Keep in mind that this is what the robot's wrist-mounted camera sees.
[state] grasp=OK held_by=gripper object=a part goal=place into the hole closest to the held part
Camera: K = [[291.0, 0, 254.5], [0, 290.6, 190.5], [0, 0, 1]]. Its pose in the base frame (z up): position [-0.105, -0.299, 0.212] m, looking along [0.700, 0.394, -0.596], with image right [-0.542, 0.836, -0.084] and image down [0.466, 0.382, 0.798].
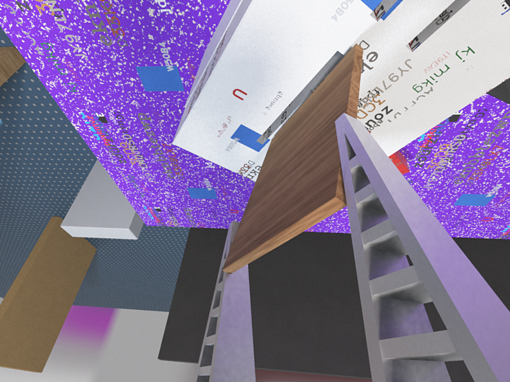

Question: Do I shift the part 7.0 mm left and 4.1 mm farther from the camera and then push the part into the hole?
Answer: Not yet. Swing the part's rear end 10 degrees right and 5 degrees farther from the camera, pivoting on its leading end. Turn it 3 degrees clockwise, as seen from its rear end. Then make that move, and guide it straight in.
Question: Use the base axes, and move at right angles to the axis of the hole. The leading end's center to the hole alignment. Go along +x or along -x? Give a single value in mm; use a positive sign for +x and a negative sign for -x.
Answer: 7.7
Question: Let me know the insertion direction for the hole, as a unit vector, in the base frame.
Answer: [0.00, 0.00, -1.00]
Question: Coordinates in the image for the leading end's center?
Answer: (309, 101)
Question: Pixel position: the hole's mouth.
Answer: (294, 104)
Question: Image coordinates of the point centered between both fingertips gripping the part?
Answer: (279, 184)
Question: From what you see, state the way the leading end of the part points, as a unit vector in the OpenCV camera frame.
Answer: [0.27, -0.74, 0.62]
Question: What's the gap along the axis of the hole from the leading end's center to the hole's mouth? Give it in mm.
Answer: 3.9 mm
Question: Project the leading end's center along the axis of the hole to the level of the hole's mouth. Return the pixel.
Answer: (309, 96)
